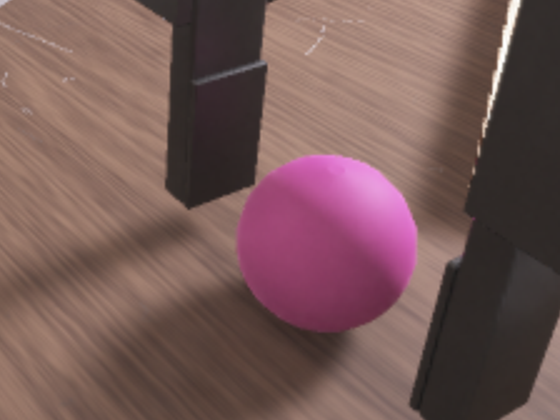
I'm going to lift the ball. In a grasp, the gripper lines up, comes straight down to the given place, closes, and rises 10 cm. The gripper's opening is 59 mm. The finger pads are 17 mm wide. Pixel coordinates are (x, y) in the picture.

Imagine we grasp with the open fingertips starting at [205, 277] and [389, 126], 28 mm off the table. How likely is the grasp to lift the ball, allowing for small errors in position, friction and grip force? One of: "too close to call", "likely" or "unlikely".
unlikely
